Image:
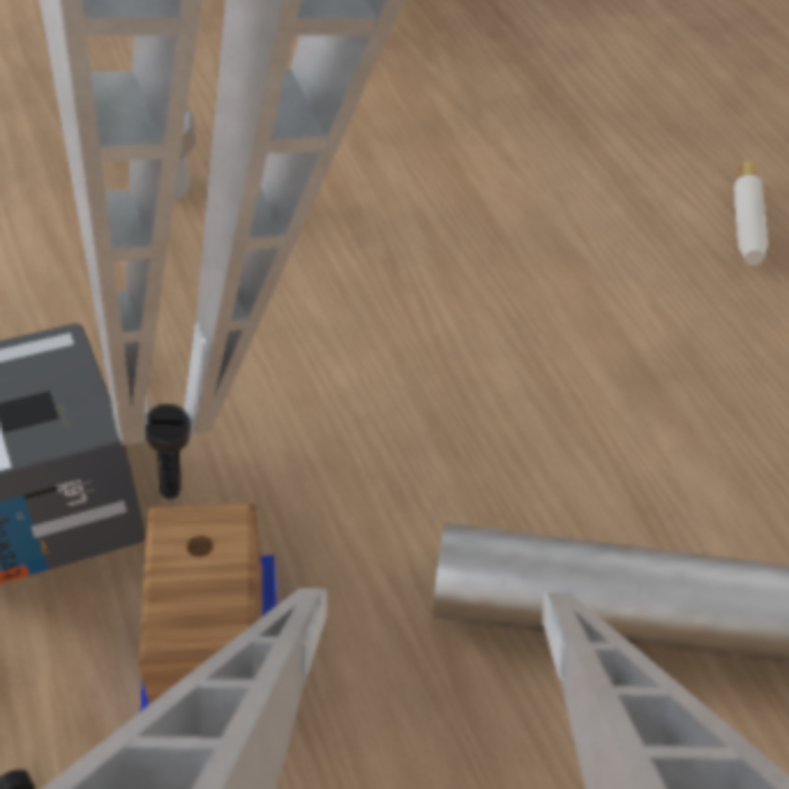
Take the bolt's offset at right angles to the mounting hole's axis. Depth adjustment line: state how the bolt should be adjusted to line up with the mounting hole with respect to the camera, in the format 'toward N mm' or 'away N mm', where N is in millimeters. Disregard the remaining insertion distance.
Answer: away 2.7 mm

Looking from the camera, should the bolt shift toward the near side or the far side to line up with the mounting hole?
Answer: Far side

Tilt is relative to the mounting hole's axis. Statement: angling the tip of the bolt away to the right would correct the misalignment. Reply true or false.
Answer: true

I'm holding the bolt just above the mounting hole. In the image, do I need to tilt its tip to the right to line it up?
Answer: Yes

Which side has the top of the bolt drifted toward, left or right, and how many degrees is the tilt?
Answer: Right, 4°

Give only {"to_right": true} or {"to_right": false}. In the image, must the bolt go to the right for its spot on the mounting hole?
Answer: {"to_right": true}

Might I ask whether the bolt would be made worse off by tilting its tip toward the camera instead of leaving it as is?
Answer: No

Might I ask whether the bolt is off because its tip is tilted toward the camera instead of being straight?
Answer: No
